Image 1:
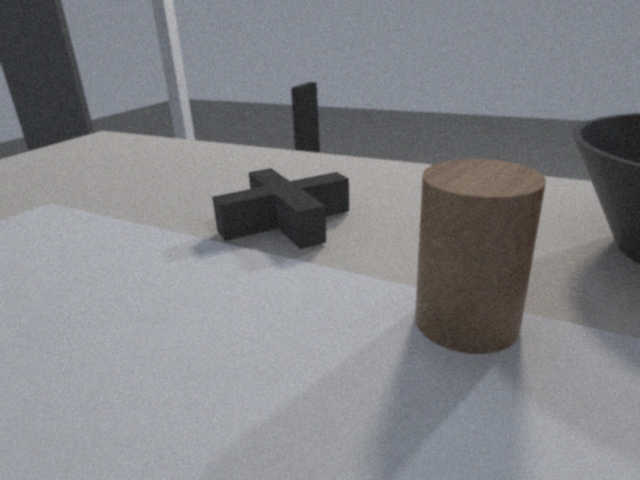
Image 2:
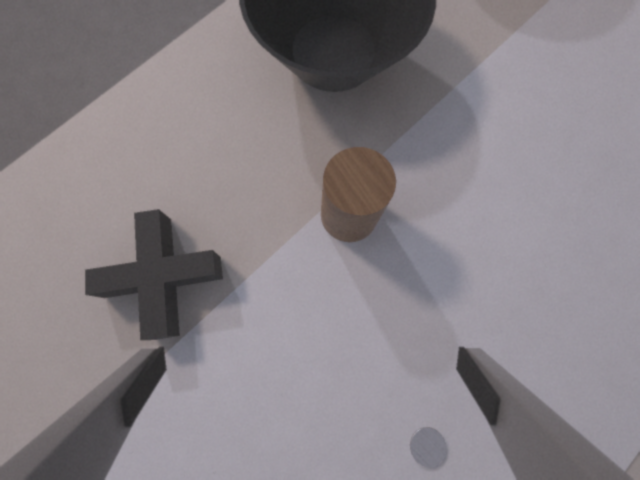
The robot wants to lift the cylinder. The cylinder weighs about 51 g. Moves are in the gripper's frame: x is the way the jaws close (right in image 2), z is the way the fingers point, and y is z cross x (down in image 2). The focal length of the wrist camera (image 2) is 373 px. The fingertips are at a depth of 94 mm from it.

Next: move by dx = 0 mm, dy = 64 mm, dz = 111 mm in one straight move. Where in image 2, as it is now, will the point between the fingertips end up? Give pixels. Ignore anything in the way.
(312, 344)

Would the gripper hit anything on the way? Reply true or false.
false
